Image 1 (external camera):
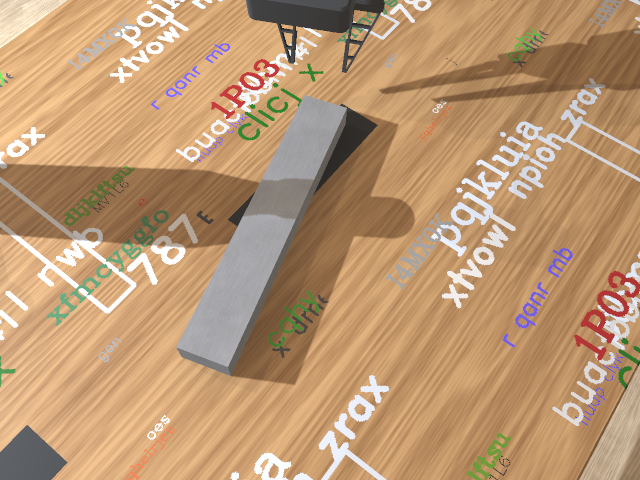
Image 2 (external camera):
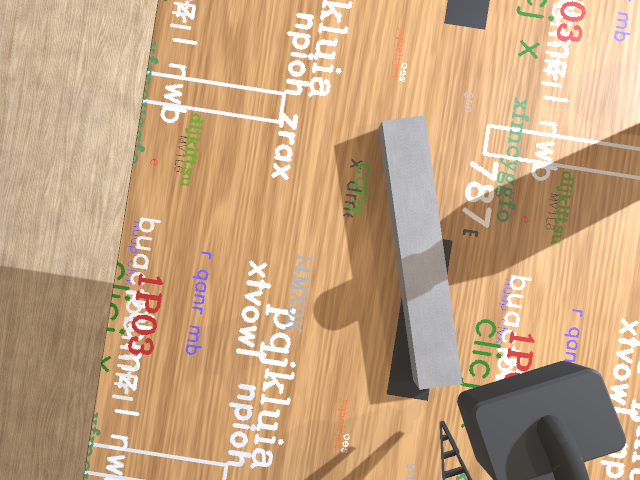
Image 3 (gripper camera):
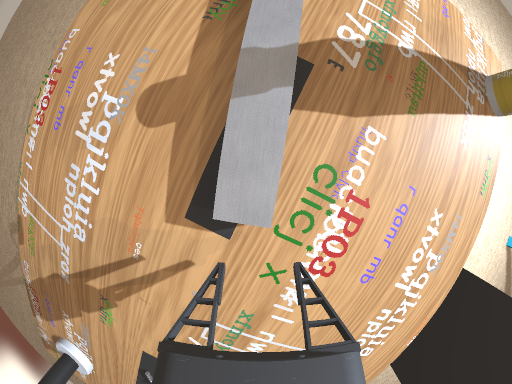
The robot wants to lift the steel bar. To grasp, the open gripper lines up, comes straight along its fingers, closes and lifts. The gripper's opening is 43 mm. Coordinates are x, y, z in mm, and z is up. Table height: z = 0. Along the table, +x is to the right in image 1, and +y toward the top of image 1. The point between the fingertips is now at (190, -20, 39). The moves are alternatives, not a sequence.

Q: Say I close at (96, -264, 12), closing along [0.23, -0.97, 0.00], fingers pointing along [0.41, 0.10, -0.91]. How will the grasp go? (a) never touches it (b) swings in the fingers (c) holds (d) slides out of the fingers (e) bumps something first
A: d

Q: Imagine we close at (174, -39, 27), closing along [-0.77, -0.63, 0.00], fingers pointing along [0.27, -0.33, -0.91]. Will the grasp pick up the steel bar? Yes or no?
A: No

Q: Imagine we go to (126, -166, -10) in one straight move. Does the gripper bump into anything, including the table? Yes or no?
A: Yes

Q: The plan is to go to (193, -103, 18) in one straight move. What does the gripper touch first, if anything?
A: The steel bar
